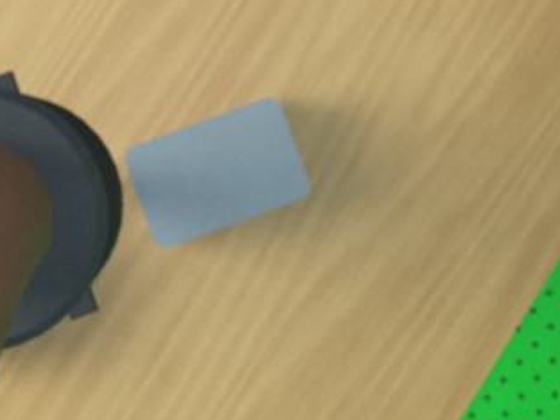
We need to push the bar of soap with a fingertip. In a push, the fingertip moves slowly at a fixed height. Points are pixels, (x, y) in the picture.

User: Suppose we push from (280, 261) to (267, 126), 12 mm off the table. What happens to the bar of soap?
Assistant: It slides, and turns counterclockwise by about 40° (seen from above).

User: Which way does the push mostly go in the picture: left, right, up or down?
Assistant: up
